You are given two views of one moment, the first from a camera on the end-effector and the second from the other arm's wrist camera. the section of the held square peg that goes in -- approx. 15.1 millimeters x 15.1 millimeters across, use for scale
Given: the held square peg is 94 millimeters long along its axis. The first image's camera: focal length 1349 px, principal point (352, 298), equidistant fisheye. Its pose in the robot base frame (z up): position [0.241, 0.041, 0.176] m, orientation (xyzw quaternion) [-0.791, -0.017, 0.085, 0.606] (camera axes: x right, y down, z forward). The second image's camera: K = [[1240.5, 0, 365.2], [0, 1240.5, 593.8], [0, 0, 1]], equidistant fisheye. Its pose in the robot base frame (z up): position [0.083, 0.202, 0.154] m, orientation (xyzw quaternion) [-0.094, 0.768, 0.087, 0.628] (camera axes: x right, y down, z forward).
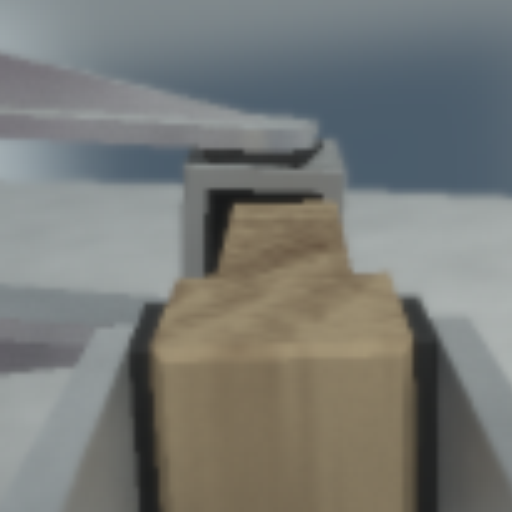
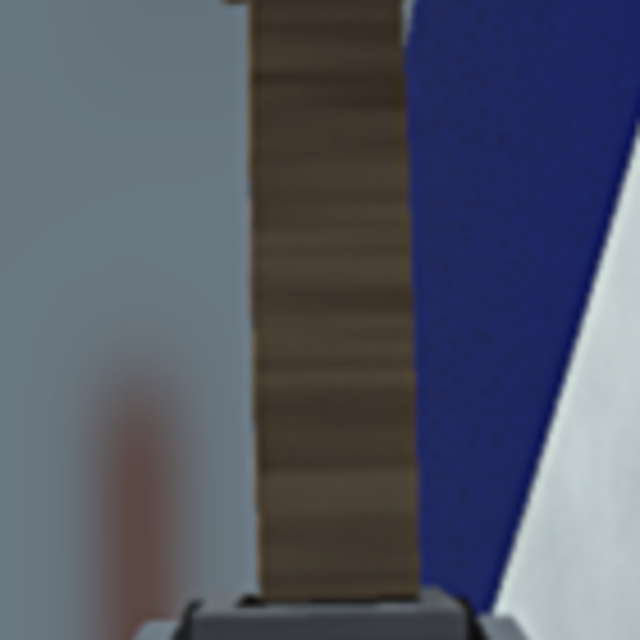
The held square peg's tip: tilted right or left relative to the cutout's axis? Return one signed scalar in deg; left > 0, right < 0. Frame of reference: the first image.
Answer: -1

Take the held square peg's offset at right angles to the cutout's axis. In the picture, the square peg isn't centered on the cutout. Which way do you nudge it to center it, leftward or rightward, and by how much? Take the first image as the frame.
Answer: Leftward, 3.7 mm

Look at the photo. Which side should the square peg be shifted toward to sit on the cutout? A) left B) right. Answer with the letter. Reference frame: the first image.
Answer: A

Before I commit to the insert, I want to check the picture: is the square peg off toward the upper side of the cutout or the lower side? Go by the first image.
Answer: It's off toward the lower side in the picture.
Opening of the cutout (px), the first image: (261, 247)
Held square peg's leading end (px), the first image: (286, 253)
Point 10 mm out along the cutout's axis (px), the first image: (261, 261)
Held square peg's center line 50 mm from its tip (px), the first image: (286, 337)
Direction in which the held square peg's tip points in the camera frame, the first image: [-0.05, -0.22, 0.97]
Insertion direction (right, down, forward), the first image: [-0.06, -0.23, 0.97]
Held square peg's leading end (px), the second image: (334, 592)
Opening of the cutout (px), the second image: (328, 598)
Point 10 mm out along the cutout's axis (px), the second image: (326, 494)
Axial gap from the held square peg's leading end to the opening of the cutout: 0.3 mm
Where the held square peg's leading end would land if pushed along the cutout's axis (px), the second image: (334, 595)
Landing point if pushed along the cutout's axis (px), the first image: (286, 252)

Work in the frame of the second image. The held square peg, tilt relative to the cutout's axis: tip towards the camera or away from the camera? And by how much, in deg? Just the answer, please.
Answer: Away, 1°

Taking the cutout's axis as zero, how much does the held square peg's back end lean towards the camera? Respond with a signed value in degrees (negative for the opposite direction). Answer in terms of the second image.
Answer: 1
